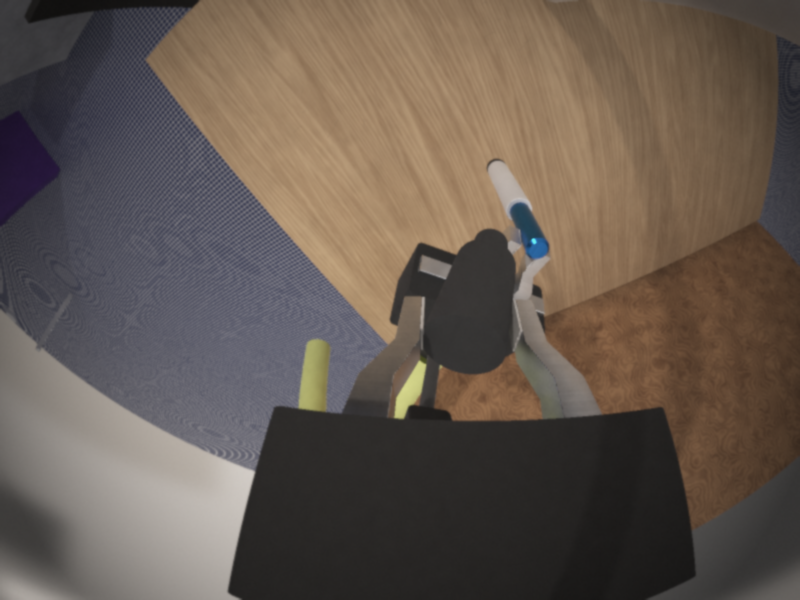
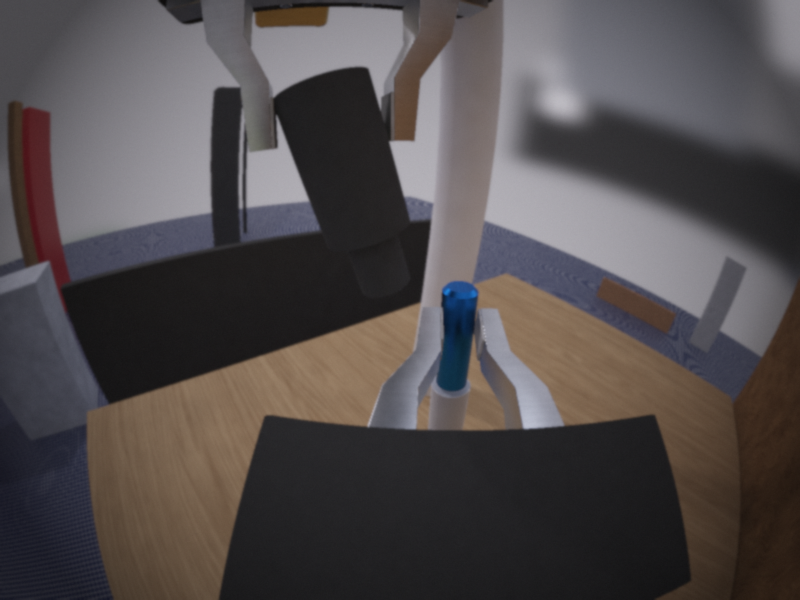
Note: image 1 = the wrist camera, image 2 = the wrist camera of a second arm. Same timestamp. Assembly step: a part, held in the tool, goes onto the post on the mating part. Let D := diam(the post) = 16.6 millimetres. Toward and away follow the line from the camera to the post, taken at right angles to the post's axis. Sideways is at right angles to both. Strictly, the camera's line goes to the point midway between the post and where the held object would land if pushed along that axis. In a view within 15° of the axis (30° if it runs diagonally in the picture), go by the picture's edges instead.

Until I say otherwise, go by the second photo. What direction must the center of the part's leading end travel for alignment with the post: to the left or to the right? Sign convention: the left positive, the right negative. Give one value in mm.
-32
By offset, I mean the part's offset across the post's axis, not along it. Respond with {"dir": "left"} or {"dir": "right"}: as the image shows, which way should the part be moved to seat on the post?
{"dir": "right"}
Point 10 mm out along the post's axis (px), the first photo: [542, 259]
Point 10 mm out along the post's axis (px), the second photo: [462, 265]
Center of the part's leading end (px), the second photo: [386, 284]
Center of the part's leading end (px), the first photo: [491, 243]
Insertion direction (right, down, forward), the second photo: [0.01, 0.89, 0.45]
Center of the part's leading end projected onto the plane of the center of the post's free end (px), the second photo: [386, 291]
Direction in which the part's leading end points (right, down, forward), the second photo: [0.26, 0.82, 0.50]
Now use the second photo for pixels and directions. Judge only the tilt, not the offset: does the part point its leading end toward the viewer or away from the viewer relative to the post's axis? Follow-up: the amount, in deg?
Away, 6°
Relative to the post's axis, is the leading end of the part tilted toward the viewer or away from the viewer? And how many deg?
Away, 6°
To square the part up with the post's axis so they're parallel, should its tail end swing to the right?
Yes
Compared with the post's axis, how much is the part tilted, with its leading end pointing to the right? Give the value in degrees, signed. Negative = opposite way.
14
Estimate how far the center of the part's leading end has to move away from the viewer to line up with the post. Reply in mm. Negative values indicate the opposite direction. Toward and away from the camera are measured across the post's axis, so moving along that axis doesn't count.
7
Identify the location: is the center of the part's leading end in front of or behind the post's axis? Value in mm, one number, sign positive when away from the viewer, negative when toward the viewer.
-7
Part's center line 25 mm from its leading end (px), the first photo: [485, 266]
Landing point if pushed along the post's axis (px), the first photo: [490, 240]
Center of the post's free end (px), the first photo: [538, 250]
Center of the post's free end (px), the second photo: [460, 286]
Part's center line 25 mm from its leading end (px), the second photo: [367, 229]
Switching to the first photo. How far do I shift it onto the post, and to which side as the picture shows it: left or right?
27 mm to the right
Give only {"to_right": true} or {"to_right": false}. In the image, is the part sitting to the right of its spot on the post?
{"to_right": false}
